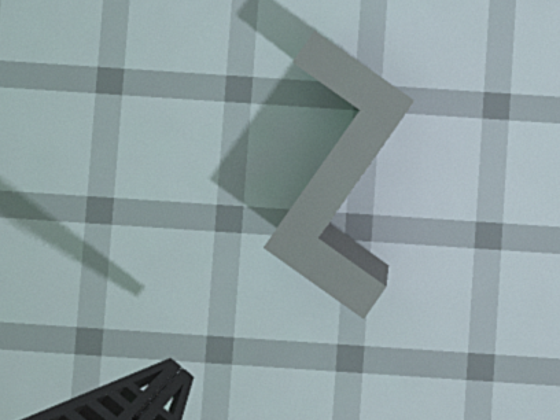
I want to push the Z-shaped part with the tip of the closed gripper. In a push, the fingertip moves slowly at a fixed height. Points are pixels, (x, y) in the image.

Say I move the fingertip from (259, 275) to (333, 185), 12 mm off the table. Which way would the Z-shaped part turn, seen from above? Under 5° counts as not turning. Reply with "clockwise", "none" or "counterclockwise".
none
